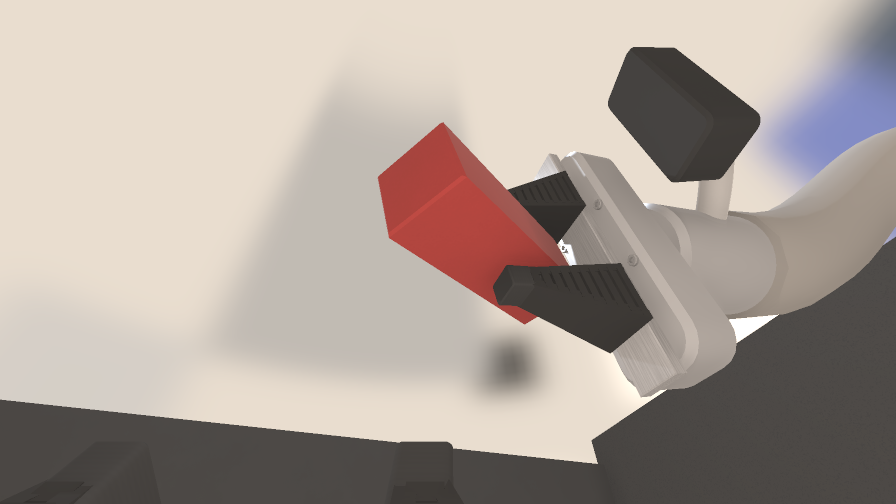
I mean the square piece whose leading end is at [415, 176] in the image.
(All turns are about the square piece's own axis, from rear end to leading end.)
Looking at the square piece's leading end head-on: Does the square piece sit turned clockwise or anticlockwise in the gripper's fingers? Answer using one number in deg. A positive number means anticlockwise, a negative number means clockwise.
3
